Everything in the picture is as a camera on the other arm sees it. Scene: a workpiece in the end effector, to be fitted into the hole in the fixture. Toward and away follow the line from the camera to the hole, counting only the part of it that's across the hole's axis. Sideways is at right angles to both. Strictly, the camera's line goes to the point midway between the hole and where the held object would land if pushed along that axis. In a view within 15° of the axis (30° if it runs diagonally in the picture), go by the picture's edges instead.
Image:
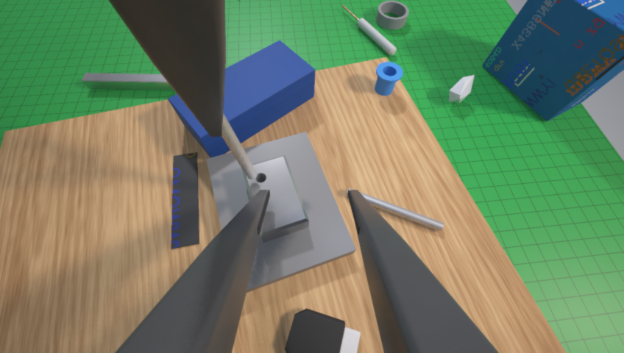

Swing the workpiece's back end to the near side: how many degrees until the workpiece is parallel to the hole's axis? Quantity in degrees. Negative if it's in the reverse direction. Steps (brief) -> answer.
If it were straight, the workpiece would be seen about 30° from end-on
It's seen about 40° from end-on
Its back end leans 40 - 30 = 10° to the far side, so its lower end points to the near side
Answer: 10
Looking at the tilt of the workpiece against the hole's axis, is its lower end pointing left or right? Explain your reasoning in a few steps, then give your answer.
Lower end at (252, 175)
30 mm back along its center line: (235, 146)
If it were straight, that would be at (243, 150)
The difference has a component of 6.6 px left
At about 1.77 px/mm, that's 6.6 / 1.77 = 3.7 mm
Its back end leans asin(3.7 / 30) = 7° that way, so its lower end points right
Answer: right
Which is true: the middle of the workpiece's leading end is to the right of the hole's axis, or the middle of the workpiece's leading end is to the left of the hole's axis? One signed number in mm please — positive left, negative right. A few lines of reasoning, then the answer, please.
Lower end at (252, 175), hole at (260, 177)
Gap along the axis ≈ 6.3 mm
Pushed straight in, it lands at (253, 179)
Its miss has a component of 7.1 px left
Scale that way ≈ 1.47 px/mm
Offset = 7.1 / 1.47 = 4.8 mm
Answer: 4.8
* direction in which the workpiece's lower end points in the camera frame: [0.16, 0.55, 0.82]
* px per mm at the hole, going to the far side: 1.3
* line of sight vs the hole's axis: 29 degrees
